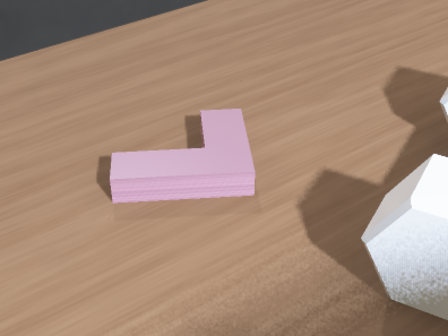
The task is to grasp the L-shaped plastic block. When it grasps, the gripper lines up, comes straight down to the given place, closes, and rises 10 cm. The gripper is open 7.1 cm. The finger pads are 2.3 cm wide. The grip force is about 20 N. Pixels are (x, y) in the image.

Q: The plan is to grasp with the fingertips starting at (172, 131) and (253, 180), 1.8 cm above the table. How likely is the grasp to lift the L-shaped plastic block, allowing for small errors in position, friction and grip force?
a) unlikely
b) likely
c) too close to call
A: c
